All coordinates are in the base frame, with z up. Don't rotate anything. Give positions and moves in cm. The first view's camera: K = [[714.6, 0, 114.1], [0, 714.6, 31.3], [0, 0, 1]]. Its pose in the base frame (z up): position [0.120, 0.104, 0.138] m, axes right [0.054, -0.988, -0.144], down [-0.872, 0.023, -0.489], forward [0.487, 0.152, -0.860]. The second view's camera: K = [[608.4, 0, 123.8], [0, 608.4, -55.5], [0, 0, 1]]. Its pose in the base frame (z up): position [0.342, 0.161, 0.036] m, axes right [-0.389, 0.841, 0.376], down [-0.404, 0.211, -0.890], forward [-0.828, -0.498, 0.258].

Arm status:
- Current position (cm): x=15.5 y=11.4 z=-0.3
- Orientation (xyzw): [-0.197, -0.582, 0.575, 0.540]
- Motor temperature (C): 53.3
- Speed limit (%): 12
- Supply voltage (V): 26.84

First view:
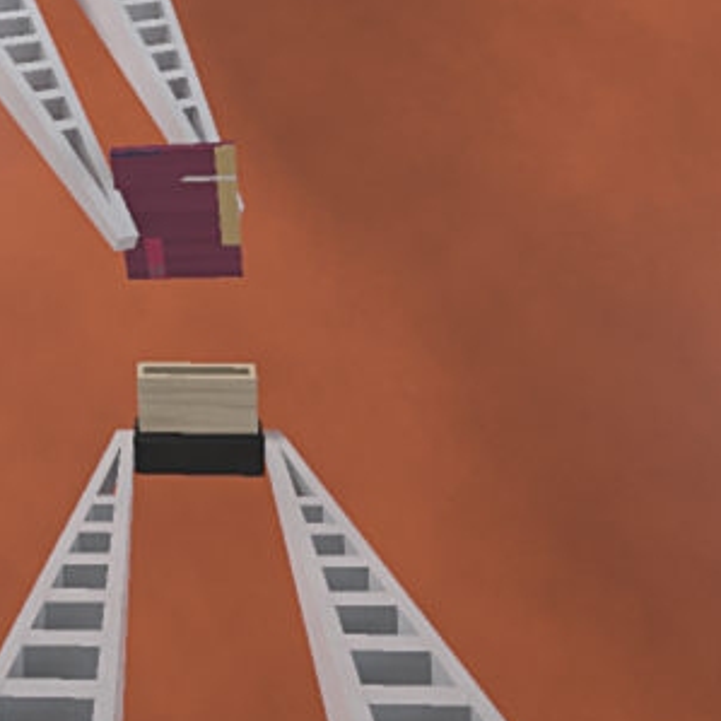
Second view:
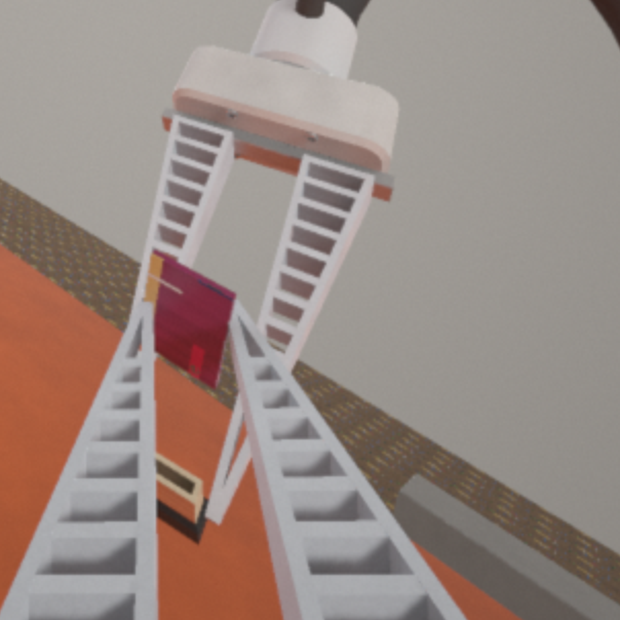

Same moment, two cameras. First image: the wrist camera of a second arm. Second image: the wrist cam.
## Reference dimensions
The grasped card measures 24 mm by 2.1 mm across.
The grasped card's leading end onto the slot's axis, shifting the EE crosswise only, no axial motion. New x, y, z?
x=16.4 y=11.3 z=-1.4
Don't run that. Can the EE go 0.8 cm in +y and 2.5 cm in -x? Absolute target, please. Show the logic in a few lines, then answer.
Now at x=15.5 y=11.4 z=-0.3
Move by x=-2.5 y=0.8 z=0.0
x: 15.5 - 2.5 = 13.0
y: 11.4 + 0.8 = 12.2
z: -0.3 + 0.0 = -0.3
Answer: x=13.0 y=12.2 z=-0.3
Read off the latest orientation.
[-0.197, -0.582, 0.575, 0.540]
